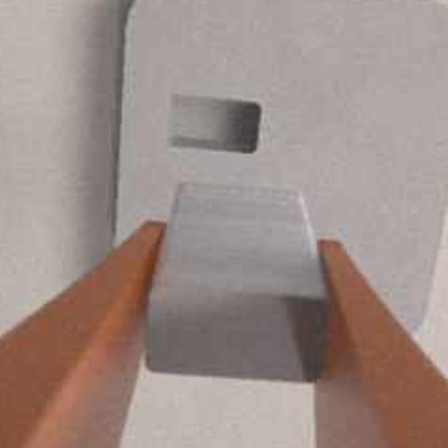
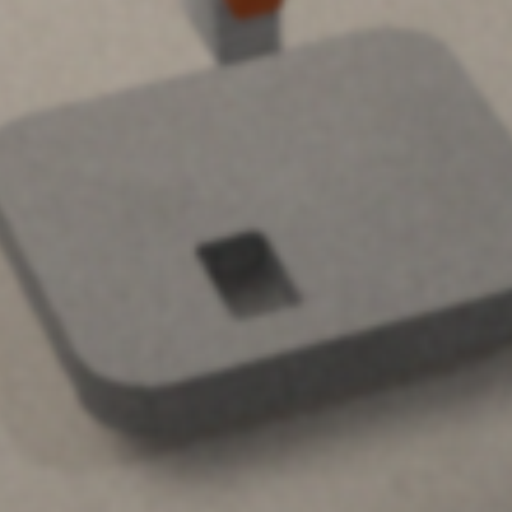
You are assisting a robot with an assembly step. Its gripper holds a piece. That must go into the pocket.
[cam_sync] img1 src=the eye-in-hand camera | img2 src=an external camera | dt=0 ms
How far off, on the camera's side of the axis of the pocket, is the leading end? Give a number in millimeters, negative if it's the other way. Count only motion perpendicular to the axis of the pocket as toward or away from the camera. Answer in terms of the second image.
-7.3
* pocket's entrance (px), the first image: (212, 124)
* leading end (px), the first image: (237, 218)
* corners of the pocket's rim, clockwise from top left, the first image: (167, 93), (262, 102), (256, 154), (163, 145)
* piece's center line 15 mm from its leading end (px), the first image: (237, 267)
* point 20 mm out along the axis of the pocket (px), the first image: (204, 154)
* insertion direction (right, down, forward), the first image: [0.01, -0.26, 0.97]
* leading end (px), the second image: (231, 27)
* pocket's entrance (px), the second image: (248, 274)
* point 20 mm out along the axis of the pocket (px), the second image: (243, 174)
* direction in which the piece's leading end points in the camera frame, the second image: [0.02, 0.85, 0.53]
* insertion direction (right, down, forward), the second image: [-0.01, 0.83, 0.55]
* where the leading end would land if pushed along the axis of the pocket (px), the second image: (240, 245)
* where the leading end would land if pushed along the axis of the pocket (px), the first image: (245, 134)
